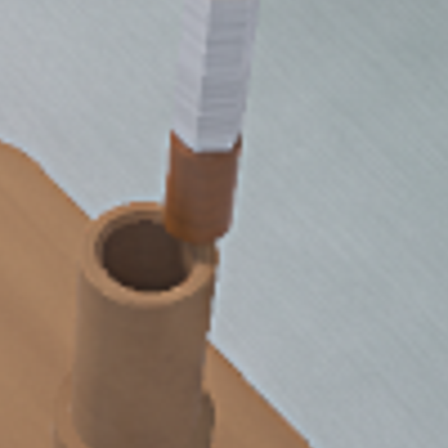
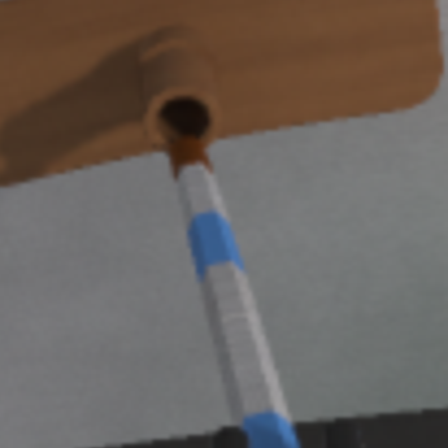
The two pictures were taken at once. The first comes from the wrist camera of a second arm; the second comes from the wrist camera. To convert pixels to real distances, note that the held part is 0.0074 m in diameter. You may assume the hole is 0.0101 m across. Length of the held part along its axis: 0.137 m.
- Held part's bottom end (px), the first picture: [196, 226]
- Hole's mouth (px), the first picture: [149, 251]
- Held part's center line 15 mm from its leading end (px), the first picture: [208, 119]
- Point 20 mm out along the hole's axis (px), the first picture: [161, 119]
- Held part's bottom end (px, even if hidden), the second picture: [186, 151]
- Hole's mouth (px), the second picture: [182, 122]
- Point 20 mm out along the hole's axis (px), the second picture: [185, 159]
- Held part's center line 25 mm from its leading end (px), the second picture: [202, 206]
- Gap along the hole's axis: 0.0 cm
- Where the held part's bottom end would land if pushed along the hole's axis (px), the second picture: [186, 150]
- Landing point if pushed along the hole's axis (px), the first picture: [196, 228]

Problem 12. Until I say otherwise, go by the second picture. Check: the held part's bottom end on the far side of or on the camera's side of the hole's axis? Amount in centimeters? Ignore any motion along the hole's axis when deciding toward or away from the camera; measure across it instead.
0.6 cm to the far side

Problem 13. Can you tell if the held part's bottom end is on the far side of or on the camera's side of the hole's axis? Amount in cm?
0.6 cm to the far side

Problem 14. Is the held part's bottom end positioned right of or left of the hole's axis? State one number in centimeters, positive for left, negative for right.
0.0

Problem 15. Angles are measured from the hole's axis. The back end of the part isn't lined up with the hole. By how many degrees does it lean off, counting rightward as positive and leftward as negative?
+4°

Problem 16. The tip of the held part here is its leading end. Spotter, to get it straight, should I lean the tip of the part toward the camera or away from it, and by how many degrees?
Away from the camera, 3°

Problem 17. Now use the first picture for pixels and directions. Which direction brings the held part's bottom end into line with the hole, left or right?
Left

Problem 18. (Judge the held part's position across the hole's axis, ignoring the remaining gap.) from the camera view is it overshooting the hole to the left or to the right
to the right
